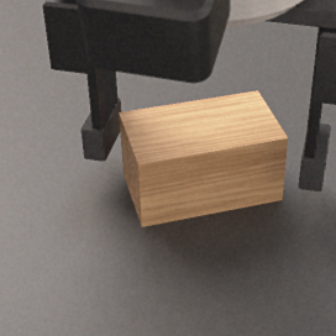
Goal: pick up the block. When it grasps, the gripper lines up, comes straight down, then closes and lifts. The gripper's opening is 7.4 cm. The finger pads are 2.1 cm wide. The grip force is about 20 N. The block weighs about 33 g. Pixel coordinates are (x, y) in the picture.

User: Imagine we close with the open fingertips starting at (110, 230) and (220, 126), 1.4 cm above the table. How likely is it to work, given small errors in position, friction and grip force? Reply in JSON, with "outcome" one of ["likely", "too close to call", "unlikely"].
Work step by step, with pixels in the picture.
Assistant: Way in: a finger hits the block at (248, 101).
Answer: {"outcome": "unlikely"}
